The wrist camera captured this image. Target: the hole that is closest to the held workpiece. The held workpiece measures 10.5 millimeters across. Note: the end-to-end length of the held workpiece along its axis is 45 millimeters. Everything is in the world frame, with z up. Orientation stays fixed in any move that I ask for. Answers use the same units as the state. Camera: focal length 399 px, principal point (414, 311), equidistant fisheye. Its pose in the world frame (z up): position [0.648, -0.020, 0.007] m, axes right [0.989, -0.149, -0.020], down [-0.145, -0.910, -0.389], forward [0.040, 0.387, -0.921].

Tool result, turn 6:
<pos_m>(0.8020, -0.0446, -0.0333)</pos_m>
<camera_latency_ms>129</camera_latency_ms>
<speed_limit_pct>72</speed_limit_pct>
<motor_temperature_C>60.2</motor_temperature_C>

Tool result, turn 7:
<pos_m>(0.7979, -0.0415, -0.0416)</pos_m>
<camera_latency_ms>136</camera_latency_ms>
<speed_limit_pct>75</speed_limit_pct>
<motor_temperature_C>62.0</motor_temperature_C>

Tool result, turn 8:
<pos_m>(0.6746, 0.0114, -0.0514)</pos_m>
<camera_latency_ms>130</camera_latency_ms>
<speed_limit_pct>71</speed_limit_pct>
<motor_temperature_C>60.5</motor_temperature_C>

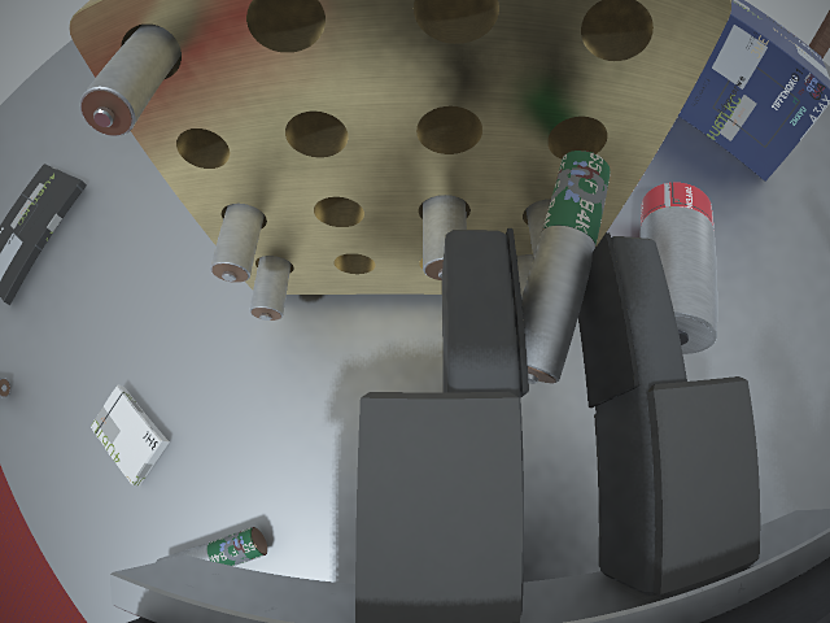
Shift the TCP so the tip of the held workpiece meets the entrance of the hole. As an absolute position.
(0.6732, 0.0155, -0.0477)

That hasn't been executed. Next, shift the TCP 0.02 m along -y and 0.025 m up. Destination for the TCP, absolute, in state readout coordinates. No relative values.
(0.6746, -0.0086, -0.0264)

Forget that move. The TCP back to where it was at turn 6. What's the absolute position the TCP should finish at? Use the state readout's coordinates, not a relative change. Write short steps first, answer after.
Now at (0.6746, 0.0114, -0.0514)
Move by (0.1274, -0.0560, 0.0181)
x: 0.6746 + 0.1274 = 0.8020
y: 0.0114 - 0.0560 = -0.0446
z: -0.0514 + 0.0181 = -0.0333
So: (0.8020, -0.0446, -0.0333)
